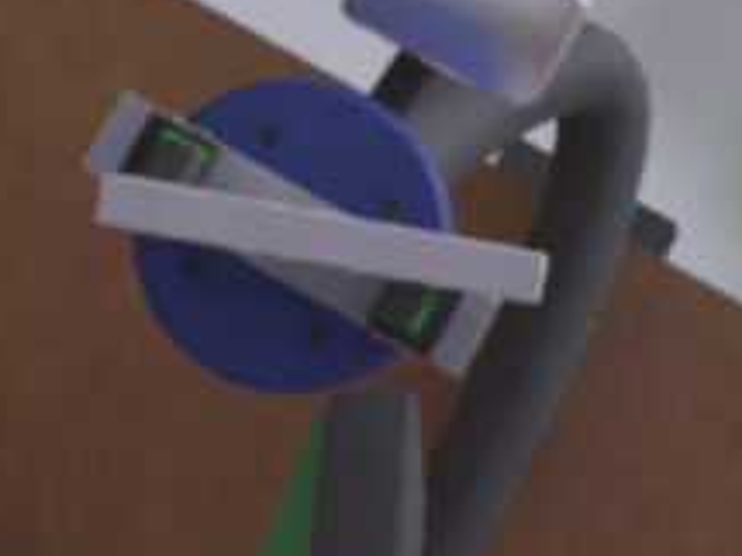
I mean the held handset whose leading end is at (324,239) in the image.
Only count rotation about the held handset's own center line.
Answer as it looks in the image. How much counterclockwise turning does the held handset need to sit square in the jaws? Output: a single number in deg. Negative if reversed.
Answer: -18.7

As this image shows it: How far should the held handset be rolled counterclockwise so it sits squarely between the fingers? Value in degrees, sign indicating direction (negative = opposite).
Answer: -18.7

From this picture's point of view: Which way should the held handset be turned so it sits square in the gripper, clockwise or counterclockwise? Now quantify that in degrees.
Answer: clockwise, 18.7°

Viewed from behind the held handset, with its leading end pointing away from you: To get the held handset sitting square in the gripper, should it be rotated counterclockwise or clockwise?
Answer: counterclockwise
